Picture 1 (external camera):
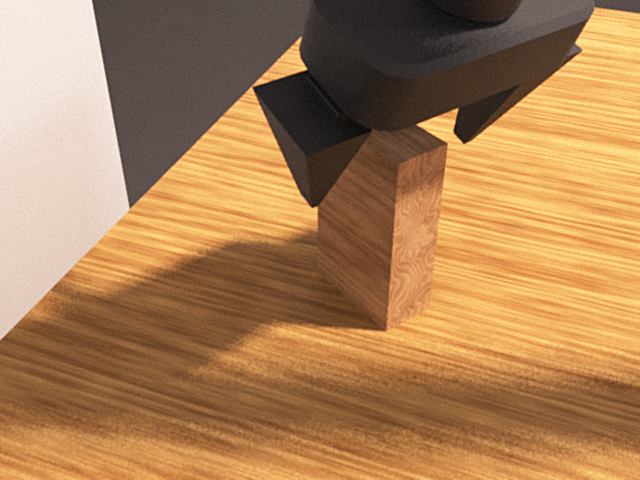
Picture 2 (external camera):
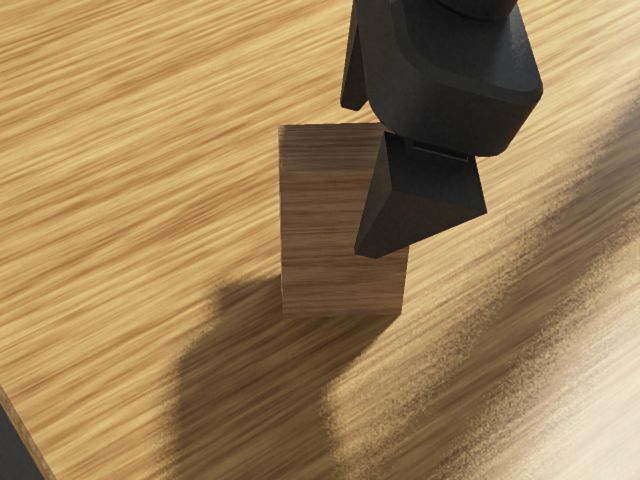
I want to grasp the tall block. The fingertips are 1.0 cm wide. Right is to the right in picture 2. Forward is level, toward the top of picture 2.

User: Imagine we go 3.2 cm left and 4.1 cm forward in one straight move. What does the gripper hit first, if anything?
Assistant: The tall block
